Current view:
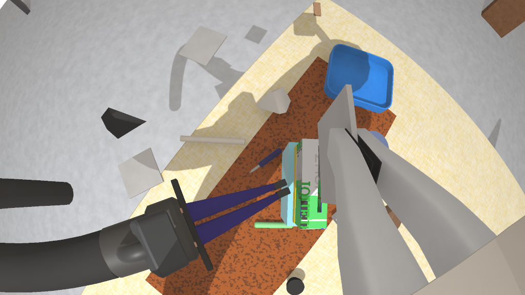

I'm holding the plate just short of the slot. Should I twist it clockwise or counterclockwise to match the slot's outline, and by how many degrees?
Clockwise, 2 degrees.
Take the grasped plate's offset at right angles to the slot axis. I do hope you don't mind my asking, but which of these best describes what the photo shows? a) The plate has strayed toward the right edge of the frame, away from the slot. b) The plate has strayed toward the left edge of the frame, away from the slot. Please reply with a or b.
b
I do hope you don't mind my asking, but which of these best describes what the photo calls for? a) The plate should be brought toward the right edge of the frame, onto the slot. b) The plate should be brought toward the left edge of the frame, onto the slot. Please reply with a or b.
a
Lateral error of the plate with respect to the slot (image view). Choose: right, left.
Left
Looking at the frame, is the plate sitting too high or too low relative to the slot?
Too high
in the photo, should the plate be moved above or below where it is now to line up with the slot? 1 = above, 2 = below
2
